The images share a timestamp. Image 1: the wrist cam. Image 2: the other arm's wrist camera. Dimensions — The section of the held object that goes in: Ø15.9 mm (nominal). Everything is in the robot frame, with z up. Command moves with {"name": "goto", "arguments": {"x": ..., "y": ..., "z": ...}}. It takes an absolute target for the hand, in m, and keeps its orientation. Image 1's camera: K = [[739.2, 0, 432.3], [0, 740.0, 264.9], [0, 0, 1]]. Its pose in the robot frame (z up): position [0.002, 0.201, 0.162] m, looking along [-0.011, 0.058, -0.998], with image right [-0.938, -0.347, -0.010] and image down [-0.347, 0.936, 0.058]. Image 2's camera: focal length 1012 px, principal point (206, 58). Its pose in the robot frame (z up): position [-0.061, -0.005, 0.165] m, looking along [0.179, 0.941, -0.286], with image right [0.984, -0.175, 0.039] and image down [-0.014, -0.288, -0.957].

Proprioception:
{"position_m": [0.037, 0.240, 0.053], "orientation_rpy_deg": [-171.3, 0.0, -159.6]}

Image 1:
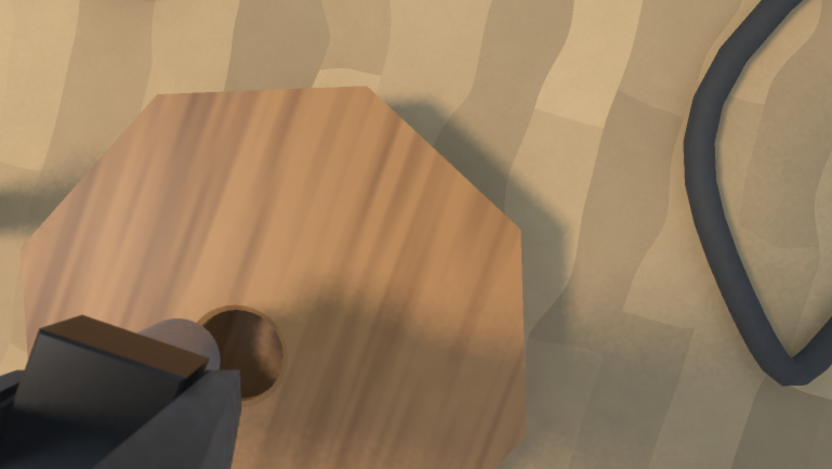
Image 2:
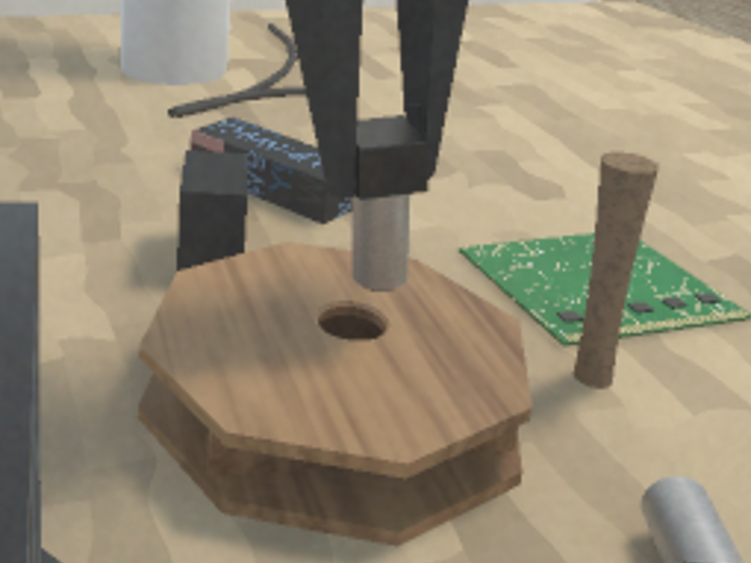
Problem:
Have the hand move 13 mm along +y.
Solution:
{"name": "goto", "arguments": {"x": 0.037, "y": 0.253, "z": 0.053}}
